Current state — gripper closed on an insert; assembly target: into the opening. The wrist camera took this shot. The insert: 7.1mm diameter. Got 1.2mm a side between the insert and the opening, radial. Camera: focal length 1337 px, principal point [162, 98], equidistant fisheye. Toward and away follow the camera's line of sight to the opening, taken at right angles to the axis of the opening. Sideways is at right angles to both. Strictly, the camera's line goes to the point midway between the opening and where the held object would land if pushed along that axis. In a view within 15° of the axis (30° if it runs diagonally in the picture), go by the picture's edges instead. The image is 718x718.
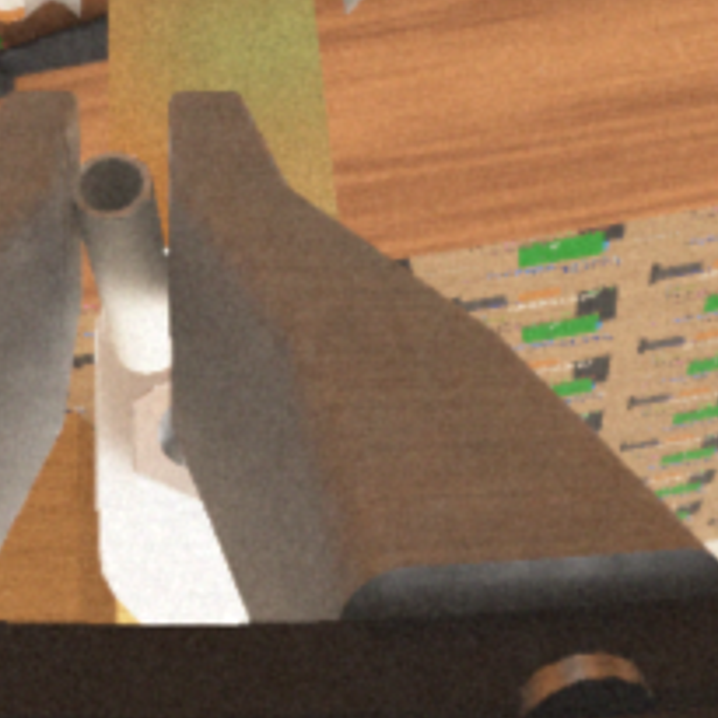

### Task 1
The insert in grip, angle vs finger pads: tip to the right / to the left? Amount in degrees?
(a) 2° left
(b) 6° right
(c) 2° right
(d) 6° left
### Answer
b
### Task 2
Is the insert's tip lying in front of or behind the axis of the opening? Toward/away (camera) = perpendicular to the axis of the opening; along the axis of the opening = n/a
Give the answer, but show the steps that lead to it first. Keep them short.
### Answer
Tip at [148, 341], opening at [197, 431]
Gap along the axis ≈ 24.9 mm
Pushed straight in, it lands at [181, 420]
Its miss has a component of 16.2 px away from the viewer
Scale that way ≈ 7.94 px/mm
Offset = 16.2 / 7.94 = 2.0 mm
Final answer: Behind
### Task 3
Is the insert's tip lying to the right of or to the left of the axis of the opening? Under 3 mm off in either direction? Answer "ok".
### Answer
ok
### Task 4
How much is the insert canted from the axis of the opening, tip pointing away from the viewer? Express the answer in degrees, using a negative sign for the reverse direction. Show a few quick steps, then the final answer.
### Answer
Tip at [148, 341]
20 mm back along its center line: [123, 237]
If it were straight, that would be at [113, 255]
The difference has a component of 14.2 px away from the viewer
At about 9.99 px/mm, that's 14.2 / 9.99 = 1.4 mm
Its back end leans asin(1.4 / 20) = 4° that way, so its tip points toward the viewer
Final answer: -4
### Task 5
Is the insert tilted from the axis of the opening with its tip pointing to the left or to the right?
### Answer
Left
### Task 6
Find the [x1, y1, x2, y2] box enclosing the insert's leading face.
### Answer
[114, 310, 183, 372]
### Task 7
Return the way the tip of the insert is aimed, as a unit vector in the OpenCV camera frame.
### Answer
[0.10, 0.61, 0.78]
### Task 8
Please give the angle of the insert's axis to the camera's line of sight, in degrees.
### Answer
28
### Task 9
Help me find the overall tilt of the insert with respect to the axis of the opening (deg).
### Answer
6
